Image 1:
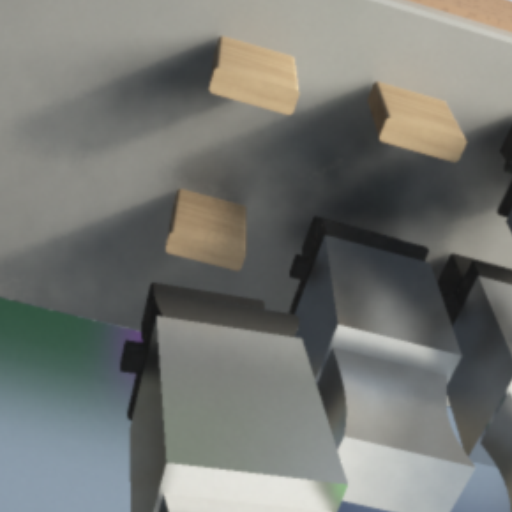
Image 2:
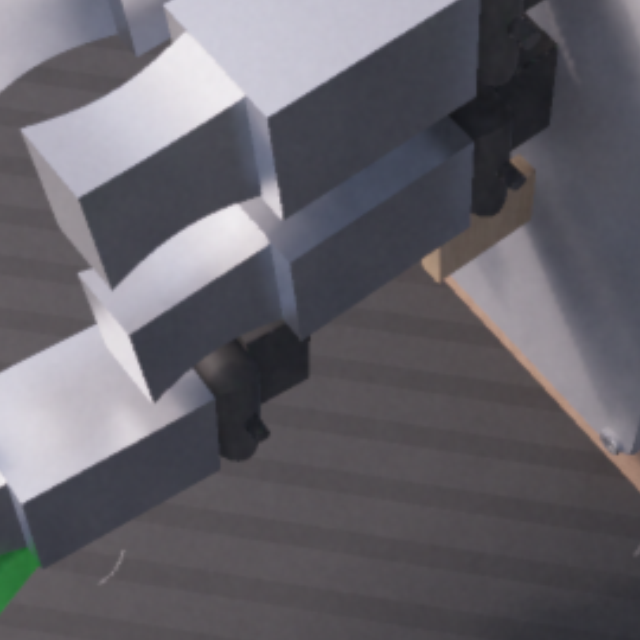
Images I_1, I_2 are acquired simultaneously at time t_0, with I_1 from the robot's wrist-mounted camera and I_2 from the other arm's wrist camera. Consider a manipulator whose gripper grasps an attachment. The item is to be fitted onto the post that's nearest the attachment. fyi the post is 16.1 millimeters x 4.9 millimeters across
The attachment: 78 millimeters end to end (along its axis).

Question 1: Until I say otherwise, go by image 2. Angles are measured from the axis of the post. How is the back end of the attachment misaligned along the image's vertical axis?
Tilted up

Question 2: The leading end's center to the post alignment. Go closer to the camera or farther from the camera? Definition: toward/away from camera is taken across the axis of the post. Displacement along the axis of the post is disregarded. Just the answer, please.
closer

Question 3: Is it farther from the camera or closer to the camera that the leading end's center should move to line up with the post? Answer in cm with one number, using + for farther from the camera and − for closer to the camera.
-0.11

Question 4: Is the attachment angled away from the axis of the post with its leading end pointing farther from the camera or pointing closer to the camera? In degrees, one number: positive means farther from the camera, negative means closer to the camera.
5

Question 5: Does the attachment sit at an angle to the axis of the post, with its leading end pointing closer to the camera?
no
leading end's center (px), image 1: [202, 313]
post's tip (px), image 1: [205, 251]
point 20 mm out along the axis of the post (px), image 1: [200, 303]
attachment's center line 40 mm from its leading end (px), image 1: [225, 461]
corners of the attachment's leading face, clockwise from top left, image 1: [150, 281], [265, 299], [251, 343], [140, 326]
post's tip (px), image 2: [431, 251]
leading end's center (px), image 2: [295, 326]
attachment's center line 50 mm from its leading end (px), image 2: [26, 470]
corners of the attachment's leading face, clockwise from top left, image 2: [279, 271], [311, 311], [310, 379], [280, 341]
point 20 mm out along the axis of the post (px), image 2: [338, 314]
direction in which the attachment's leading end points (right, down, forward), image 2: [0.80, -0.47, 0.38]
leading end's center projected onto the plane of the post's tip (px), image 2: [422, 241]
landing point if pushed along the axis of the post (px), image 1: [209, 241]
